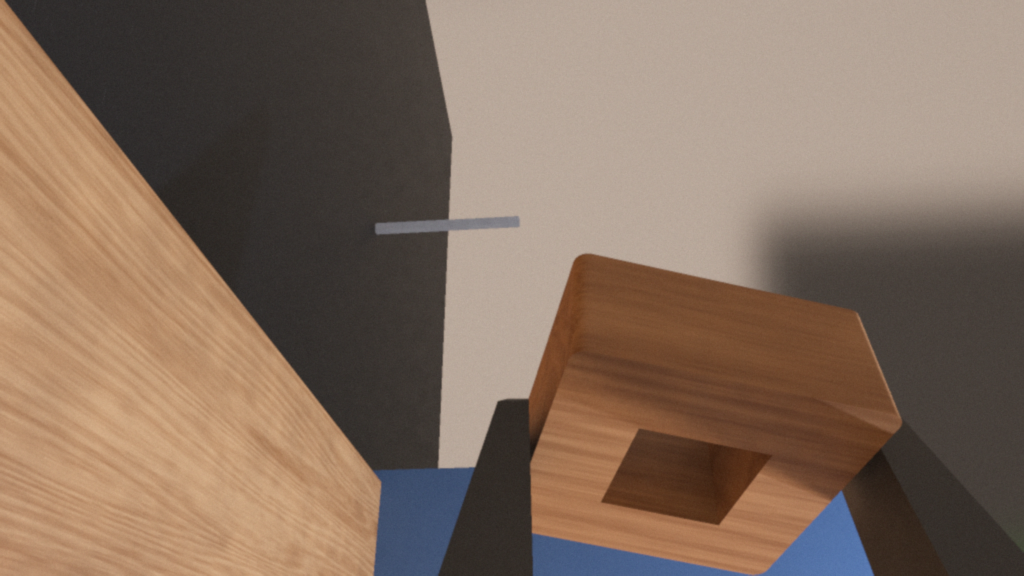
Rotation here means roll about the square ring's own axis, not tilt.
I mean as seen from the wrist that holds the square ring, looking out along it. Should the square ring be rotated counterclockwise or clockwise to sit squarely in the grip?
counterclockwise

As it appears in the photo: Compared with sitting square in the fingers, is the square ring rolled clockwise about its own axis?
yes
